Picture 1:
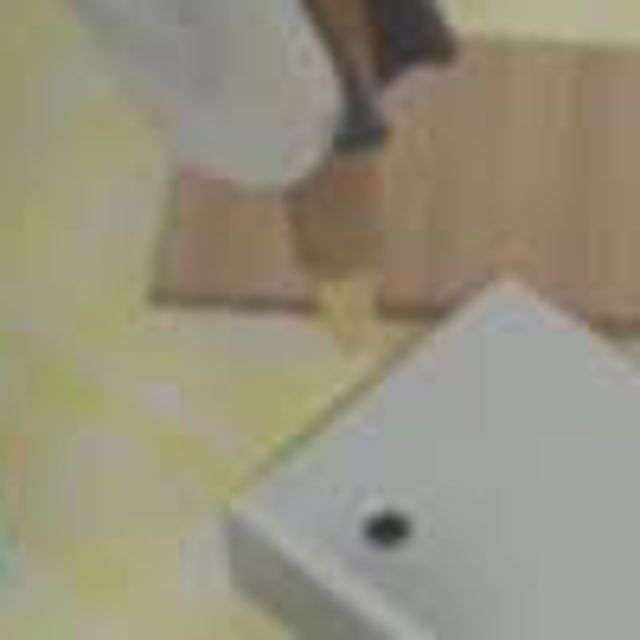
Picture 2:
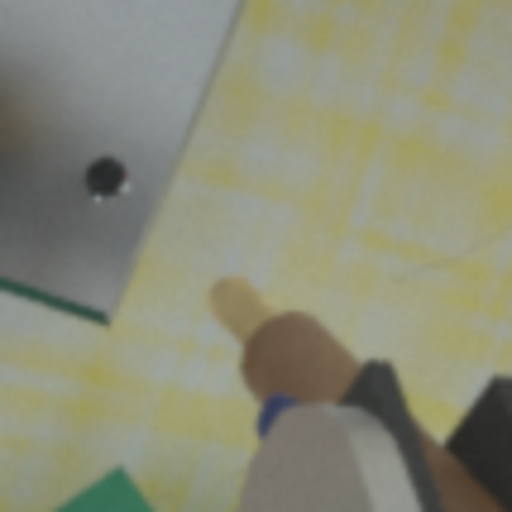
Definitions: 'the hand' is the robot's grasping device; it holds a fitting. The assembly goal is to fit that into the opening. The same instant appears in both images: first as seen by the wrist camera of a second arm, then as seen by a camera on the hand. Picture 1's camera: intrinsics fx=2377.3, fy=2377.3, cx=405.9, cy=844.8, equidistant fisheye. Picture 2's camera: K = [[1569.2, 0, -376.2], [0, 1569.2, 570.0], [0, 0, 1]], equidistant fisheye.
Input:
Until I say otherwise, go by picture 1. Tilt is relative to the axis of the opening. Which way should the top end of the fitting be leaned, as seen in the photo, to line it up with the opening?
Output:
Right

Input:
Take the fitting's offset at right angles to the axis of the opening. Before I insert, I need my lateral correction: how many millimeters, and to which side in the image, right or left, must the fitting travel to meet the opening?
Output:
2.5 mm, right

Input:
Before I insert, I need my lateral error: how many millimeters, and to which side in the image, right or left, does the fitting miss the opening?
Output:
2.5 mm, left

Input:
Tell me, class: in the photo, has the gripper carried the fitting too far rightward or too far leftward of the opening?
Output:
It has carried it too far leftward.
